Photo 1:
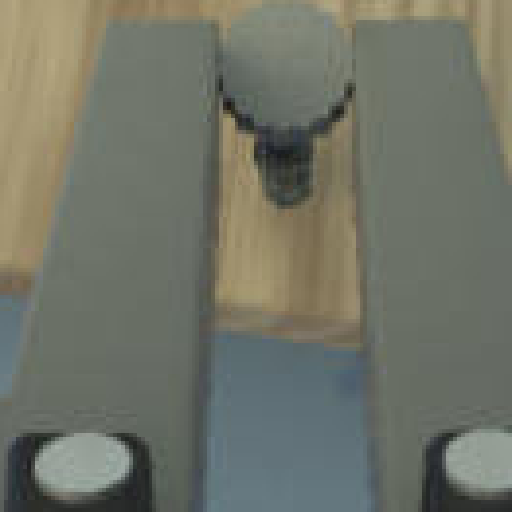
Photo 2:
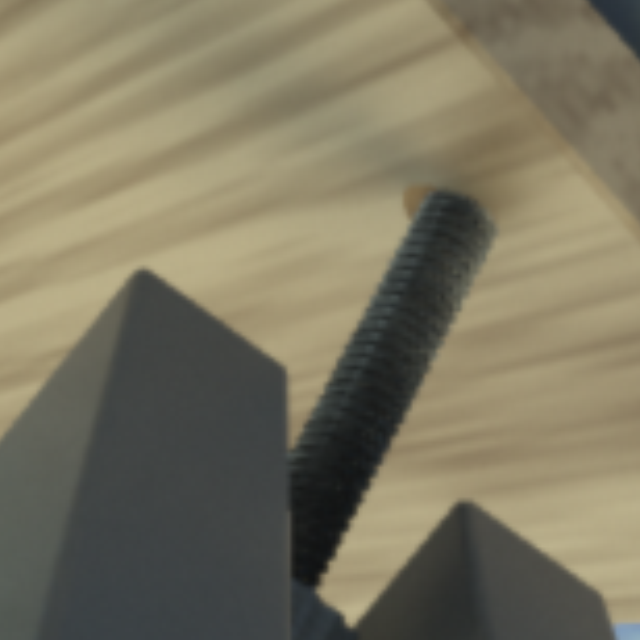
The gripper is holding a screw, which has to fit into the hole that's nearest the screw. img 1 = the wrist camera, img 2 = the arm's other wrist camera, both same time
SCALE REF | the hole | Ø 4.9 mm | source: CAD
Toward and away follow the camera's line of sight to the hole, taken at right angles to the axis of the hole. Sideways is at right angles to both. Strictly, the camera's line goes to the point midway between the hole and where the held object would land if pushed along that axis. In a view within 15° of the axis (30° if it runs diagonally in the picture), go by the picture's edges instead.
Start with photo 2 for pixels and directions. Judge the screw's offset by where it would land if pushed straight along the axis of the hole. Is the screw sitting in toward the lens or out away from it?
in
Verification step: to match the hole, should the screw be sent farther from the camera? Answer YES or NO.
YES
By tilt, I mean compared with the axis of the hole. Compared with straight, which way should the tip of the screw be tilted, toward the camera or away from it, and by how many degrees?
Away from the camera, 1.8°
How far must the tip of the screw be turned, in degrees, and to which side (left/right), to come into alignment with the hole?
9.7 degrees, right
